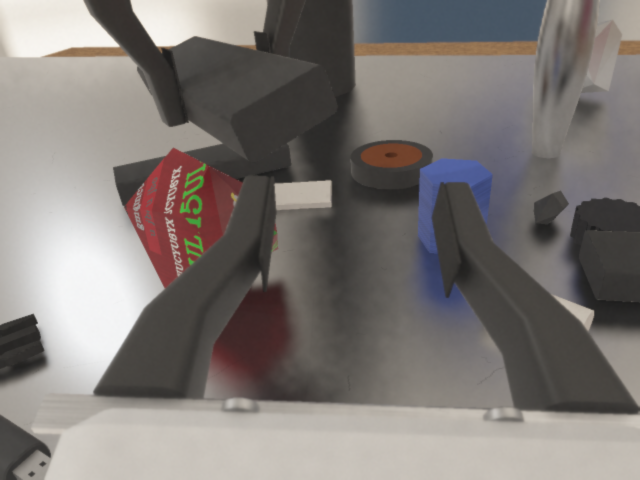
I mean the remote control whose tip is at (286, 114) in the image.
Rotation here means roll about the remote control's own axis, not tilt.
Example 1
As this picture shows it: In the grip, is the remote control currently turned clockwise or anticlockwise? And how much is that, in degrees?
Anticlockwise, 15.8°

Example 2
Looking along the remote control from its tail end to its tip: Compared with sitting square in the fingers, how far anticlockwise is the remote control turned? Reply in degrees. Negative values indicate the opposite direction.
-15.8
